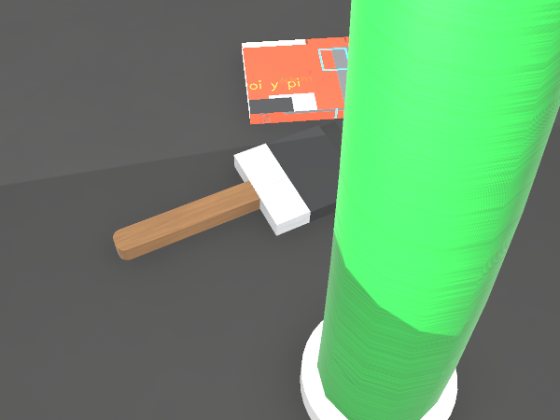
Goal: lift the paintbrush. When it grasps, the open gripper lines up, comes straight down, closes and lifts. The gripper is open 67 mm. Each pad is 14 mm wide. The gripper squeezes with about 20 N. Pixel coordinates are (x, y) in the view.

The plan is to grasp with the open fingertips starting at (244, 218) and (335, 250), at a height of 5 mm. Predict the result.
A finger hits the paintbrush on the way in.
